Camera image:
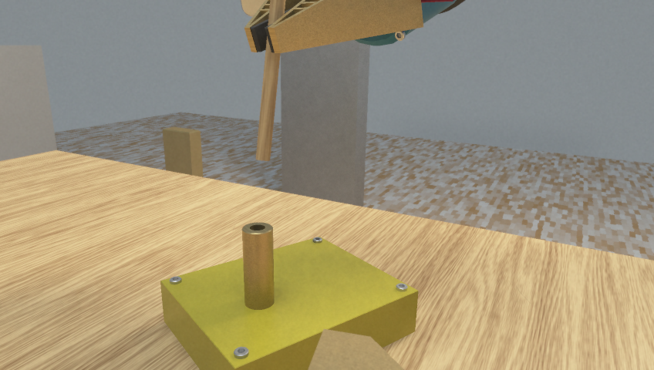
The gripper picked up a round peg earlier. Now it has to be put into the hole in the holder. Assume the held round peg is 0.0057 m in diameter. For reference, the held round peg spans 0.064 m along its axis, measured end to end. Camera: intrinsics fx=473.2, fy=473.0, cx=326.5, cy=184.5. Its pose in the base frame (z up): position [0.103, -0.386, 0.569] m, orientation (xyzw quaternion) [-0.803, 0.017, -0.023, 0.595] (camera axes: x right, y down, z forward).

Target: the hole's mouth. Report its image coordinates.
(257, 227)

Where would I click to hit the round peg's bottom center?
(262, 159)

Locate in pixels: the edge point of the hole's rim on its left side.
(249, 227)

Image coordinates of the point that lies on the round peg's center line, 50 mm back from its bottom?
(275, 29)

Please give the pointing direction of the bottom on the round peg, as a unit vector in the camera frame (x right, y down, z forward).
[-0.12, 0.98, 0.17]

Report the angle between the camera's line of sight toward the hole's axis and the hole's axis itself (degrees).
68.1°

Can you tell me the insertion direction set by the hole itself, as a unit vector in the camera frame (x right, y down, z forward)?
[-0.02, 0.96, 0.29]

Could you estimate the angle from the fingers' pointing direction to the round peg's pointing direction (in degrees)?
60.7°

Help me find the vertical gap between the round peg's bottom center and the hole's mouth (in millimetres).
29.9 mm

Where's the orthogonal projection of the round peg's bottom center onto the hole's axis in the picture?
(255, 158)

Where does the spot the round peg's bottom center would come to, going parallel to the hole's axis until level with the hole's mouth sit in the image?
(264, 230)

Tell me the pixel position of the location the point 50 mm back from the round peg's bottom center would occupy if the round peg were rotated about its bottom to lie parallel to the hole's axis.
(259, 26)

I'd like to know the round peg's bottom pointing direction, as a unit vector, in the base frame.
[-0.11, -0.12, -0.99]

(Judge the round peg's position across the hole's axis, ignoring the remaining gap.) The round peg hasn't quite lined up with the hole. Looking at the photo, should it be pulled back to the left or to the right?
It should be pulled back to the left.

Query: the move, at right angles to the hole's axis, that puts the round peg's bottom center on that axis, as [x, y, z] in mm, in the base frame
[-3.1, 2.8, 0.0]

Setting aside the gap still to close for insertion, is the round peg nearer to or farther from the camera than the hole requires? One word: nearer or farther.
nearer

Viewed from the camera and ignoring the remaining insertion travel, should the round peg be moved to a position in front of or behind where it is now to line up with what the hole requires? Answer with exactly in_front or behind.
behind

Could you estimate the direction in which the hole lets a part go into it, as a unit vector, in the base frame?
[0.00, 0.00, -1.00]

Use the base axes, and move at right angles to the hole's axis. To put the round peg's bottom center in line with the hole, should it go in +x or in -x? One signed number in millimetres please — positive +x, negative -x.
-3.1

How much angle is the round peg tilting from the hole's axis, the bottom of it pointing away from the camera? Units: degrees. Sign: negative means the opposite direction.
-6.3

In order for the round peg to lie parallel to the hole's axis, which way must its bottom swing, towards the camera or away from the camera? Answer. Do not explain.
away
